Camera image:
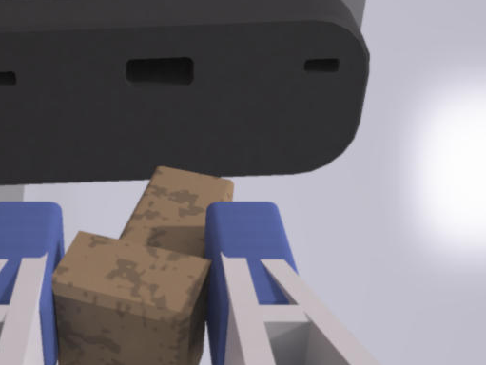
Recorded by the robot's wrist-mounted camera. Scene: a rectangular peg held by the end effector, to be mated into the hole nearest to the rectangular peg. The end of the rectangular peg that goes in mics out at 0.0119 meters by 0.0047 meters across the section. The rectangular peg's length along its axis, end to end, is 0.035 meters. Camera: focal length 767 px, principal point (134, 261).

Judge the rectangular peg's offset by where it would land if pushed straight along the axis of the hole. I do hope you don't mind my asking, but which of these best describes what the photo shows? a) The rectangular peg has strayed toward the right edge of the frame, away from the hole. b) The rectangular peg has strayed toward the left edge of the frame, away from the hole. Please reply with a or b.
a
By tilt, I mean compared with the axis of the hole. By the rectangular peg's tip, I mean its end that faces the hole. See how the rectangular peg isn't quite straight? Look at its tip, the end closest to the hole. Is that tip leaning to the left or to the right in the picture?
Right
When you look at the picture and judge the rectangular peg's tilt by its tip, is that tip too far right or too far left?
The tip is too far right.
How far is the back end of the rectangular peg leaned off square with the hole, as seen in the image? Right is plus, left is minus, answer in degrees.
-19°
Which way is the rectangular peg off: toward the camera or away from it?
Toward the camera, 3.6 mm.
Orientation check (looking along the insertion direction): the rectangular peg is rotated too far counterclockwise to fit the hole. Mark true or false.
False
